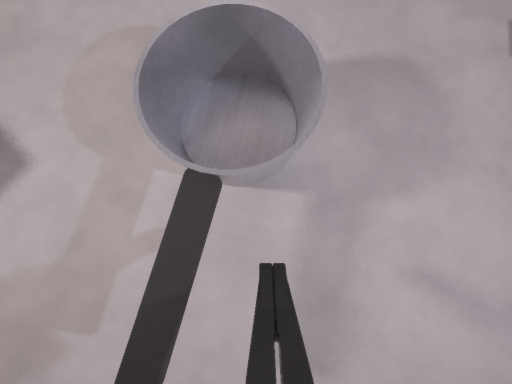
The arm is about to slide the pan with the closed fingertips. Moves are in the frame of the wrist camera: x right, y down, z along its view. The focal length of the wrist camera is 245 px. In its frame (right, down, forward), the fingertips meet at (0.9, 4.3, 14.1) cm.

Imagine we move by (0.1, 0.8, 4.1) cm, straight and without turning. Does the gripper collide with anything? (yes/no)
no
